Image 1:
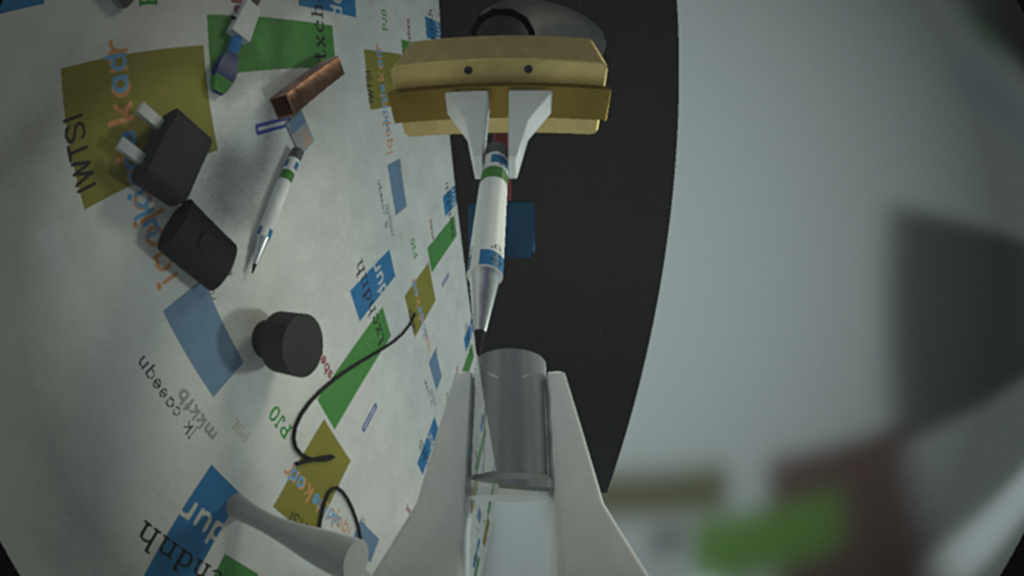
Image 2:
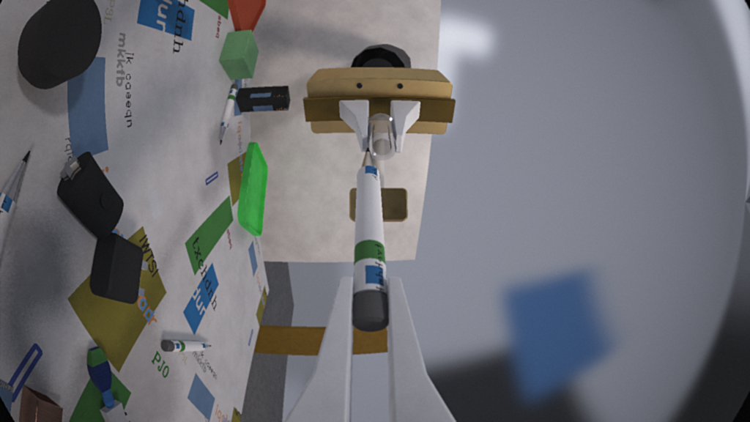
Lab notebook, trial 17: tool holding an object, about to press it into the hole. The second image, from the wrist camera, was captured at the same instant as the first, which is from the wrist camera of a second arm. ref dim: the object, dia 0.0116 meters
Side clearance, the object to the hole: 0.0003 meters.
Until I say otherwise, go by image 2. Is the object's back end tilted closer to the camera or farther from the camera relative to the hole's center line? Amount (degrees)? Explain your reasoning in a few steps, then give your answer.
If it were straight, the object would be seen about 29° from end-on
It's seen about 30° from end-on
Its back end leans 30 - 29 = 1° farther from the camera, so its leading end points closer to the camera
Answer: 1° farther
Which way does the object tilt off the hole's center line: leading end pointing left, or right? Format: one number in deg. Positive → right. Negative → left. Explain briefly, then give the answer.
Leading end at [368, 148]
50 mm back along its center line: [368, 203]
If it were straight, that would be at [366, 202]
The difference has a component of 2.5 px right
At about 2.21 px/mm, that's 2.5 / 2.21 = 1.1 mm
Its back end leans asin(1.1 / 50) = 1° that way, so its leading end points left
Answer: -1
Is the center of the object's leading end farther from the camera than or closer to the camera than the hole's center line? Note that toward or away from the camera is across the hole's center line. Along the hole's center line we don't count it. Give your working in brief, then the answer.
Image 2: leading end at [368, 148], hole at [382, 148]
Image 1: leading end at [478, 353], hole at [509, 365]
Let g be the gap along the axis, d the offset away from image 2's camera, and s the offset to the right in image 2
s ≈ -8.6 mm
In image 2 it looks -0.5 mm out along the axis: 0.49 g + 0.87 d + 0.05 s = -0.5
In image 1 it looks 3.3 mm out along the axis: 0.89 g + 0.45 d - 0.01 s = 3.3
Solving: g = 5.1 mm, d = -3.0 mm
Answer: closer
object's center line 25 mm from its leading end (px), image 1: [484, 283]
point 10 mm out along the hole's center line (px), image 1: [509, 333]
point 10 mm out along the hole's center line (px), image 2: [382, 156]
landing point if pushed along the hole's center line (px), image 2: [368, 144]
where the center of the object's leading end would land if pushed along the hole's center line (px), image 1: [477, 370]
